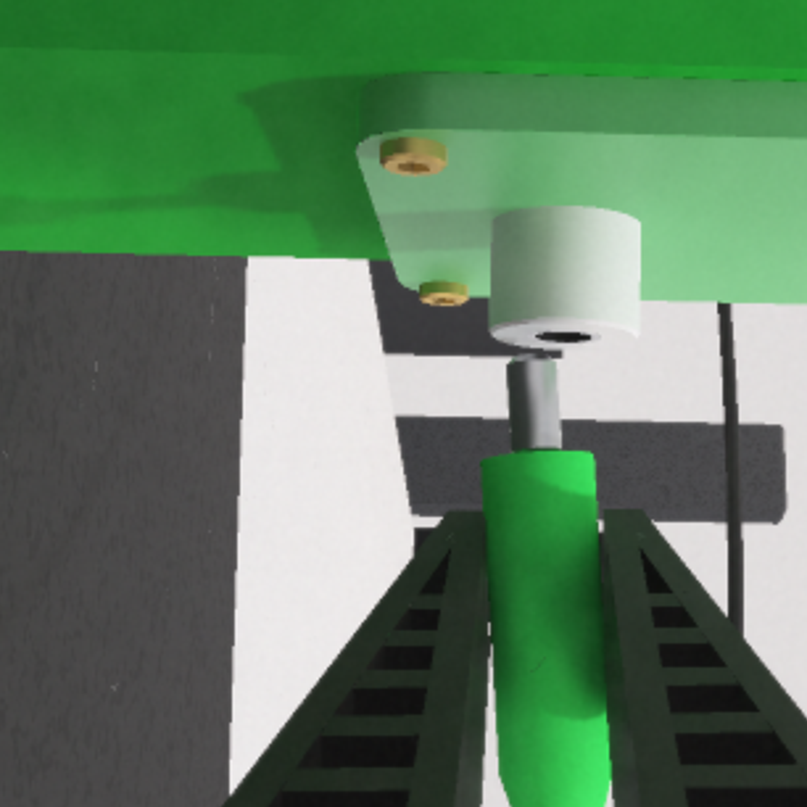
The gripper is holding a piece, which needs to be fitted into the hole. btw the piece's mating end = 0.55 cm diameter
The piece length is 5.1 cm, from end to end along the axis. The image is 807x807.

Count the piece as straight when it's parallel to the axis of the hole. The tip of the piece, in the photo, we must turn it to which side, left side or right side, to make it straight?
right
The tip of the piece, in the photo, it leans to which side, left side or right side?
left
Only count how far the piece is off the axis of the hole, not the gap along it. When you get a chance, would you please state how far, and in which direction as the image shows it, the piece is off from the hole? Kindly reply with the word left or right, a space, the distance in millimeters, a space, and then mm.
left 3.5 mm
